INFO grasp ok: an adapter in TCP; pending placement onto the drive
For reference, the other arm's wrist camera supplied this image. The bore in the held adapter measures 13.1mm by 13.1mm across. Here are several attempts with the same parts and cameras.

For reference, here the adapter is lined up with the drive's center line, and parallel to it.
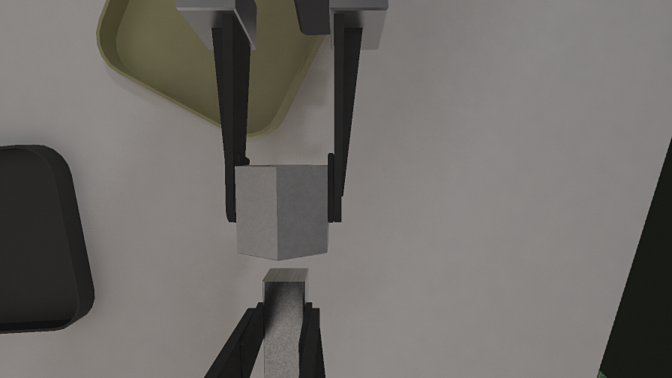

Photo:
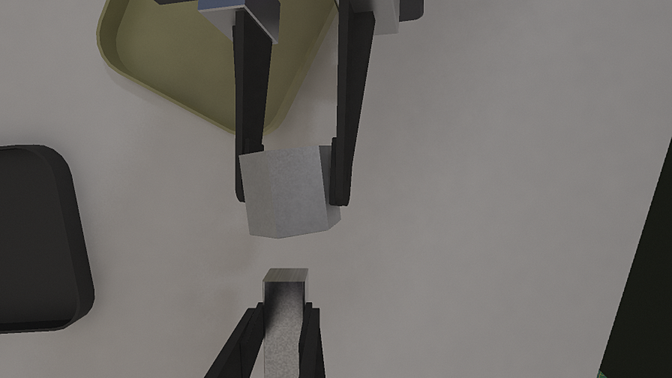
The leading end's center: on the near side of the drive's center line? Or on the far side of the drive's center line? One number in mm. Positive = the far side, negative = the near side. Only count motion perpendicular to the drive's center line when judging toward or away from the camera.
5.2

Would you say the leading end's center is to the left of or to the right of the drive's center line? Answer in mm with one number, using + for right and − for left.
3.5

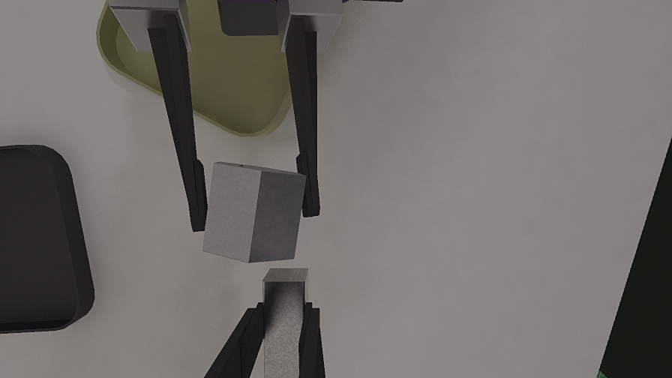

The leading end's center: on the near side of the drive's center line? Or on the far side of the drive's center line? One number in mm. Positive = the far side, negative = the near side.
2.3

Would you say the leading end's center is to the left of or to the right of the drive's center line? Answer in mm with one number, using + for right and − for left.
-10.9

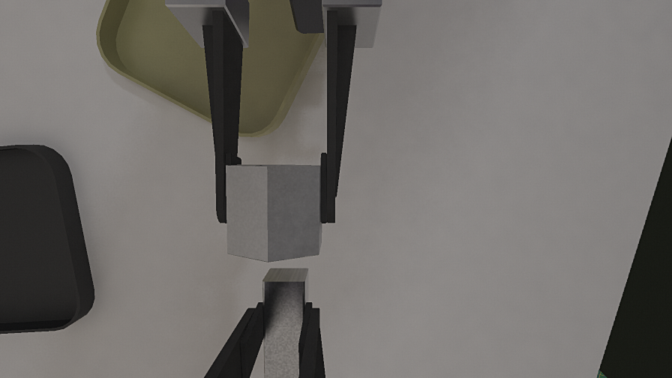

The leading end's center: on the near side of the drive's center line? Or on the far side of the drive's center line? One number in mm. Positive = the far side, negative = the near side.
-1.5

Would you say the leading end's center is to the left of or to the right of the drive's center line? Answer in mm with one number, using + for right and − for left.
-2.5

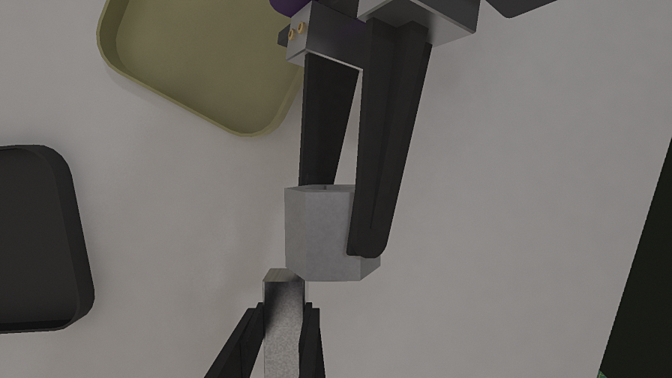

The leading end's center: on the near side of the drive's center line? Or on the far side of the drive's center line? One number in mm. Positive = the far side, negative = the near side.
0.2

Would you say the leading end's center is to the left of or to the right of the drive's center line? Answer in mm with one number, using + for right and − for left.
14.5

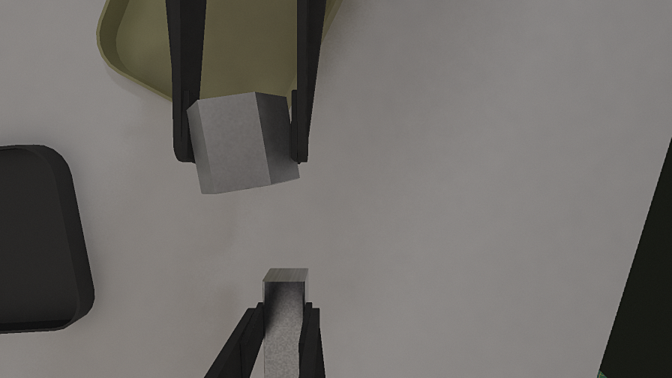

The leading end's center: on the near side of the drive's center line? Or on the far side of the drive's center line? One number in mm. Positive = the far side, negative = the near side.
2.4

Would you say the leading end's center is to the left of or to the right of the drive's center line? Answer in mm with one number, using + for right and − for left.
-10.2

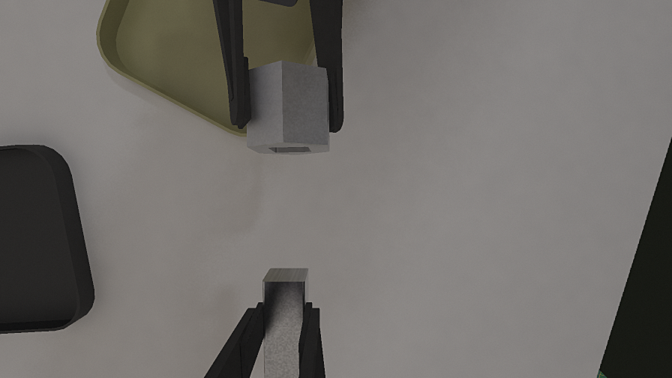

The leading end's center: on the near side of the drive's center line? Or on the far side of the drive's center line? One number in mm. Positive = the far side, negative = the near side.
14.0

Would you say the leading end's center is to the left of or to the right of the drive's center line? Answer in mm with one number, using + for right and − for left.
1.9
